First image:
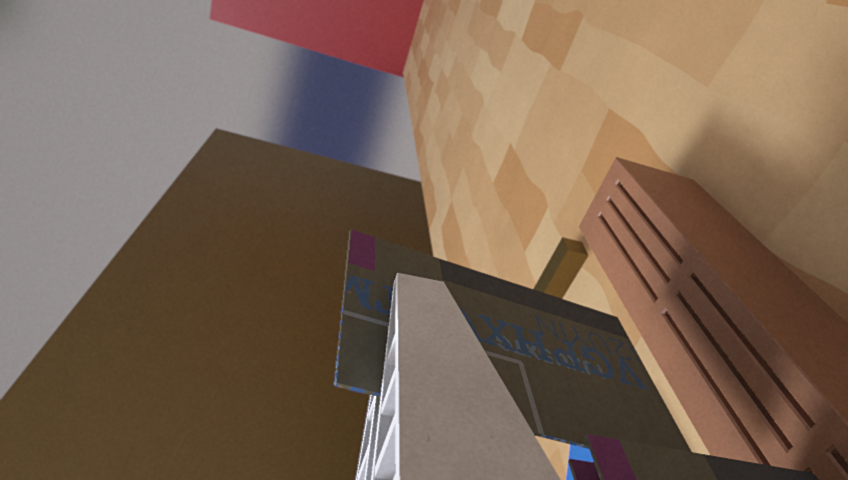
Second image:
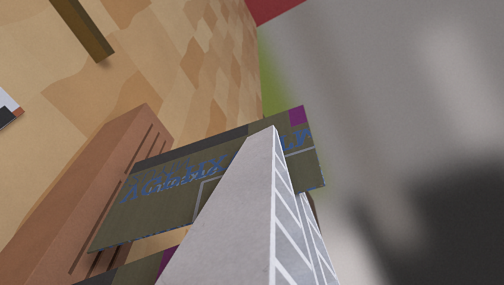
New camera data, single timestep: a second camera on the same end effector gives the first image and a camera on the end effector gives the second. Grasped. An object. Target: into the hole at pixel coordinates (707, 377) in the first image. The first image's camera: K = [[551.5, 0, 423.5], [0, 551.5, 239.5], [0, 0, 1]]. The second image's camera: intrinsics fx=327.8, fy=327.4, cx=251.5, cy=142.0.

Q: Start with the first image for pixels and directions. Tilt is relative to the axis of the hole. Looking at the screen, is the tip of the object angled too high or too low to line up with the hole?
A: Too low
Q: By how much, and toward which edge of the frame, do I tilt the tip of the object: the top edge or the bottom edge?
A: 4° toward the top edge
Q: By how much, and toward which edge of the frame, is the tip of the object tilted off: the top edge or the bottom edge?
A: 4° toward the bottom edge
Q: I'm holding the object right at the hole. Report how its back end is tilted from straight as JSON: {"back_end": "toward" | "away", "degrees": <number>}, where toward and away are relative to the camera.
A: {"back_end": "toward", "degrees": 4}
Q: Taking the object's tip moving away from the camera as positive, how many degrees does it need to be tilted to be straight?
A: -4°
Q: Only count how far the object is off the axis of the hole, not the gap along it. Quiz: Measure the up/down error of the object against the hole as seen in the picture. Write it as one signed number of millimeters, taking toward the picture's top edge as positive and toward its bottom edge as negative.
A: -4.6 mm
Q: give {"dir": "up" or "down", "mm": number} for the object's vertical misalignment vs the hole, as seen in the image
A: {"dir": "down", "mm": 4.6}
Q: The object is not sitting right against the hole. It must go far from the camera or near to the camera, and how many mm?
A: Near to the camera, by 3.5 mm.
